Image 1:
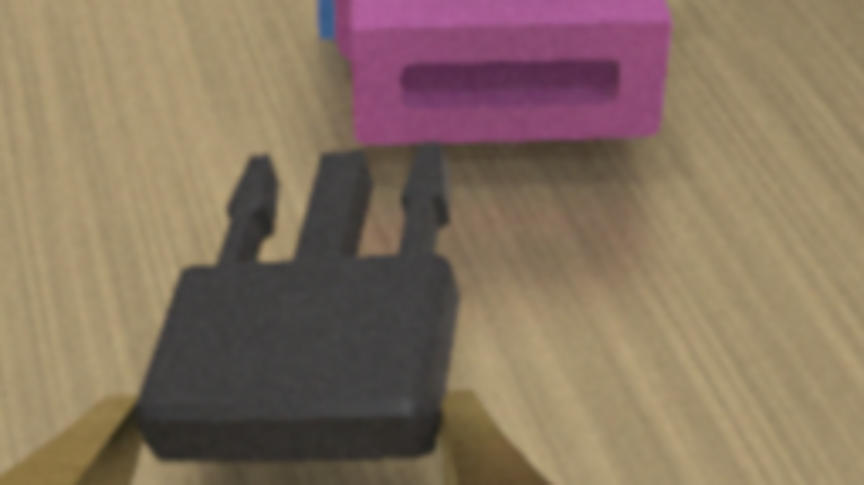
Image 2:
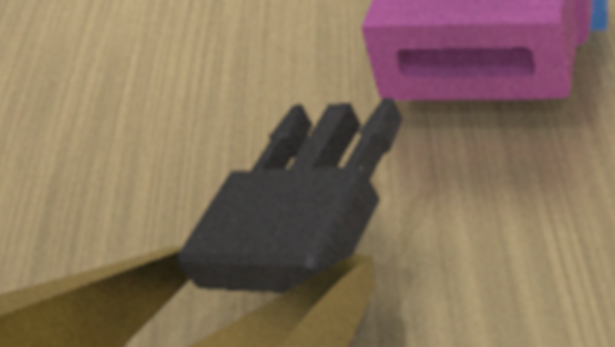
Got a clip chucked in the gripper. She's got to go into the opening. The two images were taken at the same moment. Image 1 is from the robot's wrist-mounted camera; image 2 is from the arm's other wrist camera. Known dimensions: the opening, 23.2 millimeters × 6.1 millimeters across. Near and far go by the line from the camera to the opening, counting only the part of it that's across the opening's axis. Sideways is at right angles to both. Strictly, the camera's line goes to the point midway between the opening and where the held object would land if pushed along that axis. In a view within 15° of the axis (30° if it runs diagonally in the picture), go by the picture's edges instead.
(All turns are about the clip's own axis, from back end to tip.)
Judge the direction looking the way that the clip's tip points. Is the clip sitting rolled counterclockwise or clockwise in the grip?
counterclockwise

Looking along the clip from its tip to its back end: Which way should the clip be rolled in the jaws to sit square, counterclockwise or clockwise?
counterclockwise
